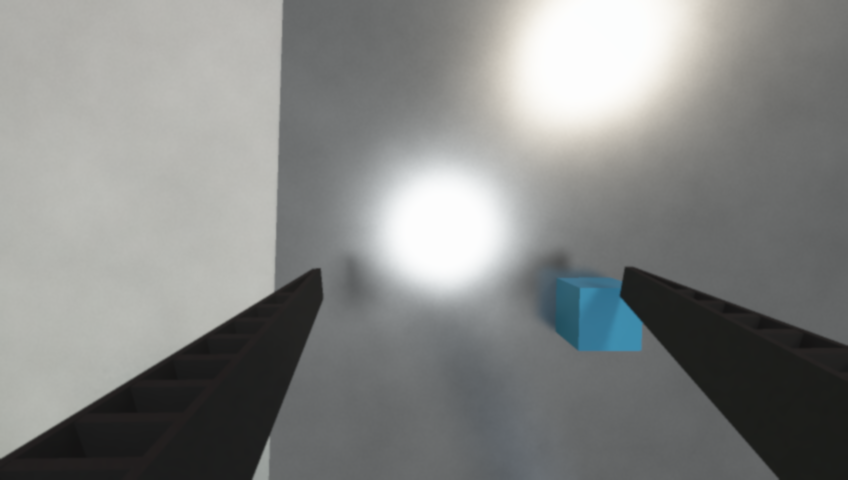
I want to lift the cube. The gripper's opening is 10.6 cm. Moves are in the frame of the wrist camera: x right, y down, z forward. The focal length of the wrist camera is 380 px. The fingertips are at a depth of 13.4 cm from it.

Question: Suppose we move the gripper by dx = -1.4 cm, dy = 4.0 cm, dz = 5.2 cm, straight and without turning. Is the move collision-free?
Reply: No.

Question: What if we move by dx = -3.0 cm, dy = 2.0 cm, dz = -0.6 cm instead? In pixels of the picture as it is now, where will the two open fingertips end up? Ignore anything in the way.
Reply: (228, 346) and (543, 343)

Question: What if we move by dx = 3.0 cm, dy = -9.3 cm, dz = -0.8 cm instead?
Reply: (405, 5) and (721, 7)

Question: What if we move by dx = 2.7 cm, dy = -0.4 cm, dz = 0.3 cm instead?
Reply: (401, 271) and (692, 269)

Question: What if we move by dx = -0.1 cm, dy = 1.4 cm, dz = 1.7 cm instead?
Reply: (332, 314) and (598, 312)
